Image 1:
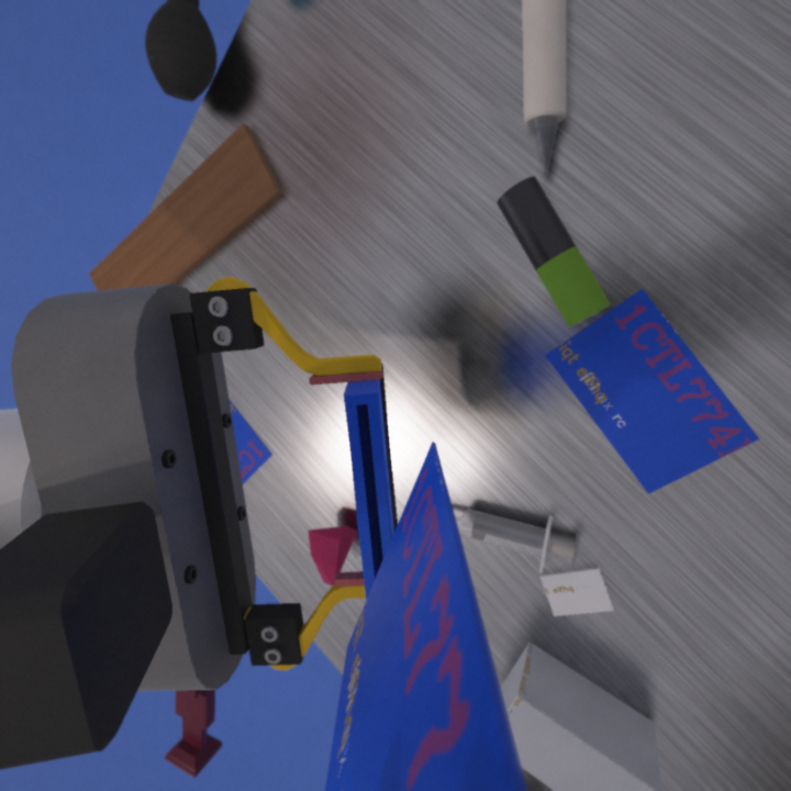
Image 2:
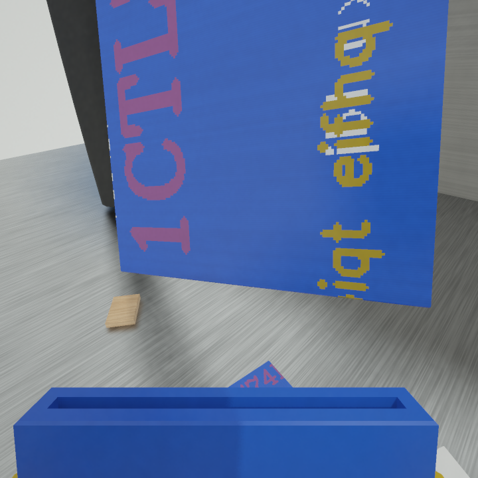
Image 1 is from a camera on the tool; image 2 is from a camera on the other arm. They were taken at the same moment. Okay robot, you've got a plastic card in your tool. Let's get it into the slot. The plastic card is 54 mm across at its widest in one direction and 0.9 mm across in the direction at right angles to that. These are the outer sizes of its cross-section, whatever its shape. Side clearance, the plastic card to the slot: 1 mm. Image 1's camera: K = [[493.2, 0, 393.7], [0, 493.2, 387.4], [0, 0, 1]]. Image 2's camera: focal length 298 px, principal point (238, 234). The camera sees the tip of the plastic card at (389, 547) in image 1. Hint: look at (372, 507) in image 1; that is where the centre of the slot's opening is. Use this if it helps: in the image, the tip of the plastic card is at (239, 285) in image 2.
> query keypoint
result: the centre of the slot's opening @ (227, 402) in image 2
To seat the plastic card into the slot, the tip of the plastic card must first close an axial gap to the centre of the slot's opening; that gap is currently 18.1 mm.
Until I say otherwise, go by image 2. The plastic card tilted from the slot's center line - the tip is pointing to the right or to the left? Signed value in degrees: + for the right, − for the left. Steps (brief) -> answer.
Tip at (239, 285)
30 mm back along its center line: (232, 95)
If it were straight, that would be at (239, 98)
The difference has a component of 7.0 px to the left
At about 6.46 px/mm, that's 7.0 / 6.46 = 1.1 mm
Its back end leans asin(1.1 / 30) = 2° that way, so its tip points to the right
=> 2

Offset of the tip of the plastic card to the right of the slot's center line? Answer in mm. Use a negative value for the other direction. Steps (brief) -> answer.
Tip at (239, 285), slot at (227, 402)
Gap along the axis ≈ 18.1 mm
Pushed straight in, it lands at (239, 386)
Its miss has a component of 12.6 px to the right
Scale that way ≈ 5.99 px/mm
Offset = 12.6 / 5.99 = 2.1 mm
=> 2.1

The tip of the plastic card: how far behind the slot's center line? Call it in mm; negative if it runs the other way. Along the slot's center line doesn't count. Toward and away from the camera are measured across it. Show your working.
Image 2: tip at (239, 285), slot at (227, 402)
Image 1: tip at (389, 547), slot at (372, 507)
Let g be the gap along the axis, d the offset away from image 2's camera, and s the offset to the right in image 2
s ≈ 2.1 mm
In image 2 it looks 17.1 mm out along the axis: 0.81 g + 0.58 d - 0.01 s = 17.1
In image 1 it looks 4.3 mm across the axis (right is positive): 0.99 d + 0.15 s = 4.3
Solving: g = 18.3 mm, d = 4.0 mm
=> 4.0

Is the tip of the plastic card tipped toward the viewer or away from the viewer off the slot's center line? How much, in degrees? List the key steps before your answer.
If it were straight, the plastic card would be seen about 74° from end-on
It's seen about 72° from end-on
Its back end leans 74 - 72 = 2° toward the viewer, so its tip points away from the viewer
=> away, 2 degrees

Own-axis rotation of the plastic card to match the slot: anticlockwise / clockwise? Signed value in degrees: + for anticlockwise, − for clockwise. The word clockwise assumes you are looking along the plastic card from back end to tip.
26
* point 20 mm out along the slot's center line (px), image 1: (370, 545)
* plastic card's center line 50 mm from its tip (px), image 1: (382, 735)
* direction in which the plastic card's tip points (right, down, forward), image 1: [0.01, -0.16, 0.99]
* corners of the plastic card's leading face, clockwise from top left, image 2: (125, 272), (129, 271), (417, 304), (418, 307)
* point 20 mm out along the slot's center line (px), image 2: (226, 280)
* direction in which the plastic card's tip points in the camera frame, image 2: [0.04, 0.99, 0.14]
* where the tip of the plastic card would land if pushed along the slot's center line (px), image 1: (388, 512)
